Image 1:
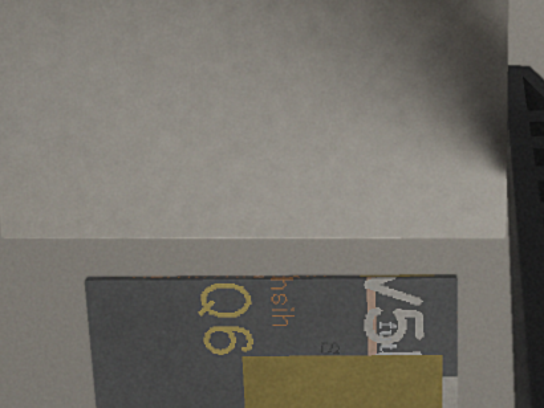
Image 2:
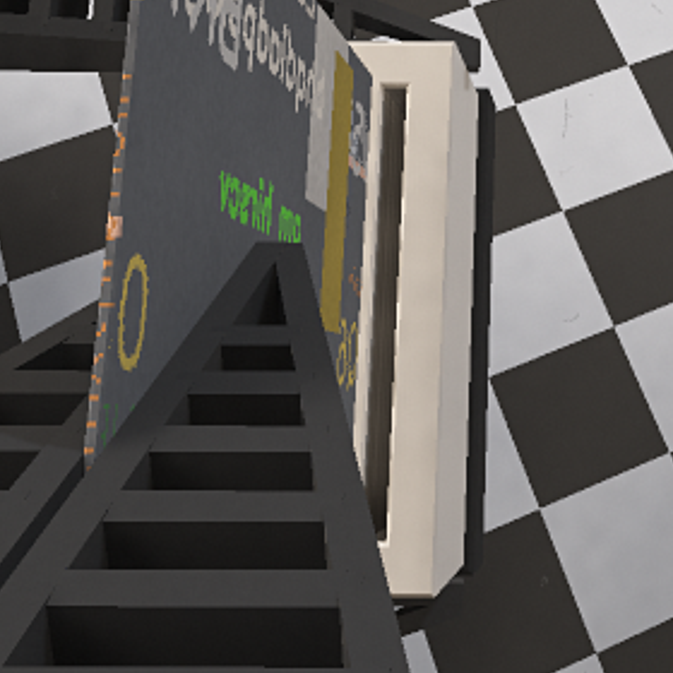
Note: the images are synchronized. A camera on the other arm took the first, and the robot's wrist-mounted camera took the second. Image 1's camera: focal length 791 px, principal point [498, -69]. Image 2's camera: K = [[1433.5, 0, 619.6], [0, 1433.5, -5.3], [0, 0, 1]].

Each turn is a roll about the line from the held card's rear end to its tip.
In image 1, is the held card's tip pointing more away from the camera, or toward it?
Toward

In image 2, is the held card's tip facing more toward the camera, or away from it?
Away

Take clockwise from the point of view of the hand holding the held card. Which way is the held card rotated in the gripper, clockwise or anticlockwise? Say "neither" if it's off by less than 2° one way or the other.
neither
